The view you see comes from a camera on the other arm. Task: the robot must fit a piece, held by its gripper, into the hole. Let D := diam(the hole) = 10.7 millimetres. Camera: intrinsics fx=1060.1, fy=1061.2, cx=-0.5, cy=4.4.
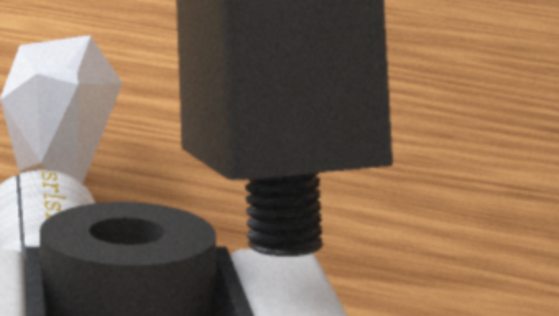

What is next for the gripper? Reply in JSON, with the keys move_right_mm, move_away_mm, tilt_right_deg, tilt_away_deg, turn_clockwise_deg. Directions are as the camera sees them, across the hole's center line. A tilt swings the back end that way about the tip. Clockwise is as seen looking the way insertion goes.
{"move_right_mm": -21.2, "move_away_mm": 4.8, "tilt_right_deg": 3, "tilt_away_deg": -4, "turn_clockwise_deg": 0}
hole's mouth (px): (126,230)
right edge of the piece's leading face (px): (322,246)
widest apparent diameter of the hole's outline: 76 px
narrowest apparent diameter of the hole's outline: 27 px
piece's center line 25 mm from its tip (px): (276,58)
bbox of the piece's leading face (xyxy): [247, 235, 322, 257]
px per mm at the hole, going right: 7.1
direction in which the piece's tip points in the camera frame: [0.06, 1.00, 0.07]
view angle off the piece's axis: 73°
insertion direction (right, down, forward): [0.02, 0.99, 0.15]

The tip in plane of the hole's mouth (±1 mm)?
yes
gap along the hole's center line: 0.8 mm
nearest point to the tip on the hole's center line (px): (126,225)
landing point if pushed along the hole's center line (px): (284,251)
